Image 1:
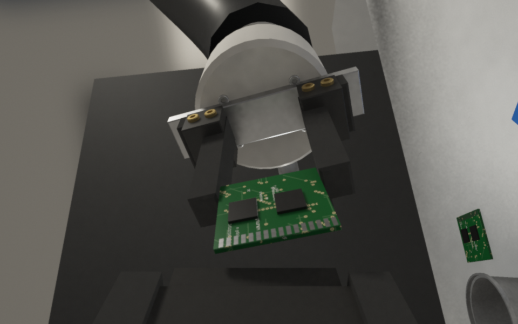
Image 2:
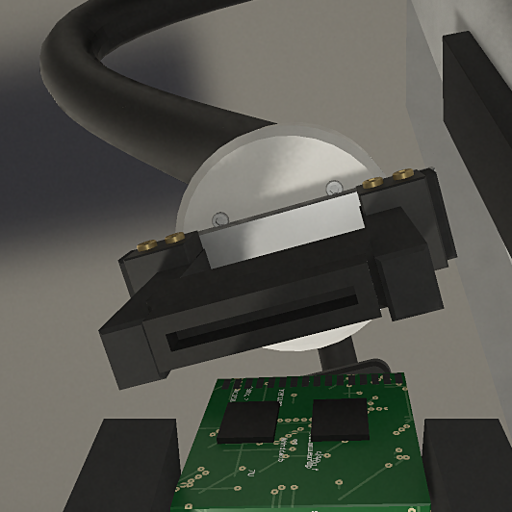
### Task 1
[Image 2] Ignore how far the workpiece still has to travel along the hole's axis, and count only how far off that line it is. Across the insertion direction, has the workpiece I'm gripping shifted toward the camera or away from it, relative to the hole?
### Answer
It has shifted away from the camera.

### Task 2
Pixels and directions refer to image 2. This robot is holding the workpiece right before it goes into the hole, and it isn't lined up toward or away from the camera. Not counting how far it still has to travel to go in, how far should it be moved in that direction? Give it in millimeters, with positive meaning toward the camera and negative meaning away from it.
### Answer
+8.8 mm

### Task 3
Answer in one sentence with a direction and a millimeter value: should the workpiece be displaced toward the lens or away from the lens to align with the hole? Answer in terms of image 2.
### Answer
It should be displaced 8.8 mm toward the lens.

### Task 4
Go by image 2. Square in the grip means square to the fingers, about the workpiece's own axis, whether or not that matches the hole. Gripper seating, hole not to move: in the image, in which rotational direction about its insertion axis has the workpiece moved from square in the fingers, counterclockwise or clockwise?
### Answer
Counterclockwise

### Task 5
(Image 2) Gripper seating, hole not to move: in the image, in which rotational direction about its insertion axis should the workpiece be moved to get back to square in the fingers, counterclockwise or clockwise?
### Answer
Clockwise

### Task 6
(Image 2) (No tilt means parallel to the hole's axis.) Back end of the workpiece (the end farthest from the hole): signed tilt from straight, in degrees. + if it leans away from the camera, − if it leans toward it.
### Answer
4°

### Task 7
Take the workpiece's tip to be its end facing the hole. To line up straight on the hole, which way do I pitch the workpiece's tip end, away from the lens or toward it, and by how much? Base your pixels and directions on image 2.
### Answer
Away from the lens, 4°

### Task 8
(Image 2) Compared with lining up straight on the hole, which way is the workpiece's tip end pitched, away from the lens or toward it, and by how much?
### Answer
Toward the lens, 4°

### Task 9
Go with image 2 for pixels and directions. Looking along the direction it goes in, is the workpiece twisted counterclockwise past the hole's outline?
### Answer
No.

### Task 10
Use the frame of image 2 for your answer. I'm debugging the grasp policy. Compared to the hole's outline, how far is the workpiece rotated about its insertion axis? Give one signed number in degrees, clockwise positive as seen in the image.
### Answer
12°

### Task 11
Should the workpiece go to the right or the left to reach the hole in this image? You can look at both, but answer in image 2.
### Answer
The left

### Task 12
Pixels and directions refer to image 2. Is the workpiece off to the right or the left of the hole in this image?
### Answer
The right
